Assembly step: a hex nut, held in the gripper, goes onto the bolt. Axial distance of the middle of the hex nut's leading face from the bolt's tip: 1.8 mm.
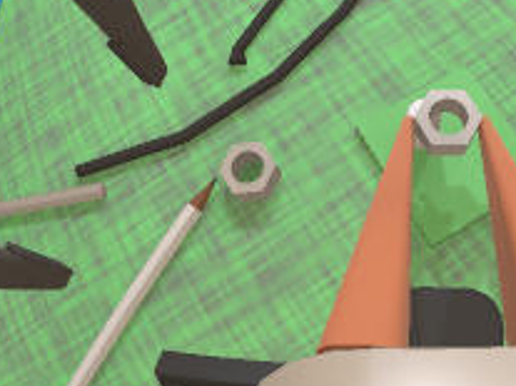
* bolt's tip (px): (424, 113)
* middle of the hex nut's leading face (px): (445, 128)
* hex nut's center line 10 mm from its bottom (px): (448, 116)
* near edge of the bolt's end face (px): (422, 128)
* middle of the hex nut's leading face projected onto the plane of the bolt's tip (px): (444, 130)

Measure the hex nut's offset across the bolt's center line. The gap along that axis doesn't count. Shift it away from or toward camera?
Away

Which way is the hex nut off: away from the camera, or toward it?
toward

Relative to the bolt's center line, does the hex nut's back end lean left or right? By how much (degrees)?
right, 3°
